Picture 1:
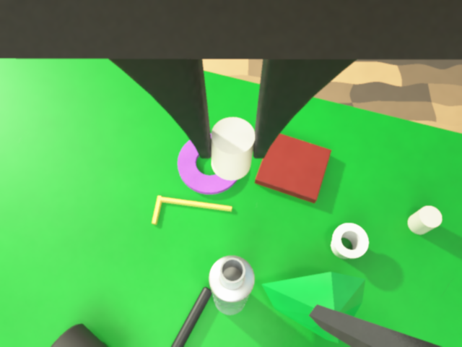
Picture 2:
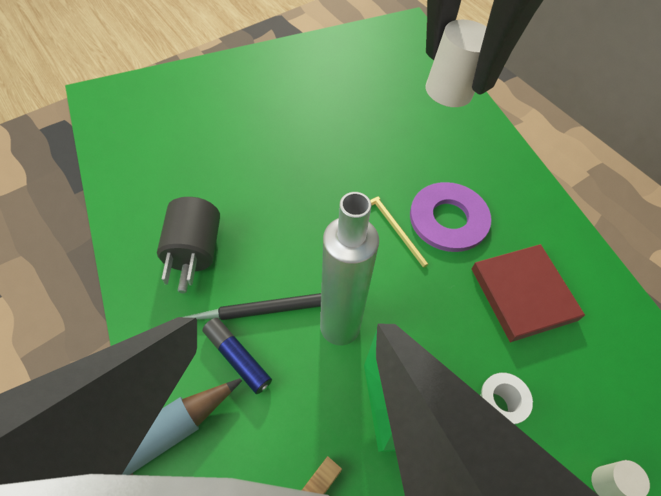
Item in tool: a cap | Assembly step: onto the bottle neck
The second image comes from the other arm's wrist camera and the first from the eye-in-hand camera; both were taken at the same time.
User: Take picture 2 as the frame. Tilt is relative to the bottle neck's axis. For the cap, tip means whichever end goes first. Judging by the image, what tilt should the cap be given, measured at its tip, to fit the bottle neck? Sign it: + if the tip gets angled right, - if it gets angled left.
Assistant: 4.4°
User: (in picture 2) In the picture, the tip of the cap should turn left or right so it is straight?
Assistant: right
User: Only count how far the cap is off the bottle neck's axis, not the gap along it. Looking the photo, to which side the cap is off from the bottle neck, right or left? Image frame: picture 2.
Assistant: Right
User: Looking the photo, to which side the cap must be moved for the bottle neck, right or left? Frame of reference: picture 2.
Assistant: Left
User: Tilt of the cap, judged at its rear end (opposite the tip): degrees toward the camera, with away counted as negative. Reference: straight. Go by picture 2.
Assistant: -3.1°
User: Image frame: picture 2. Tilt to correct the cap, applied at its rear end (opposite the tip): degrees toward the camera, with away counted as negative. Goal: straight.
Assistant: 3.1°
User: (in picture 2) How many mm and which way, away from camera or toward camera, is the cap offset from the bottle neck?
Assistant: 28.4 mm away from the camera.
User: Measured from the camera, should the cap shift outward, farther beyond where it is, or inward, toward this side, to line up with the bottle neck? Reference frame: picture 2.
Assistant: Inward
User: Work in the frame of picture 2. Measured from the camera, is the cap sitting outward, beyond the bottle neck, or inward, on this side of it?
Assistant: Outward
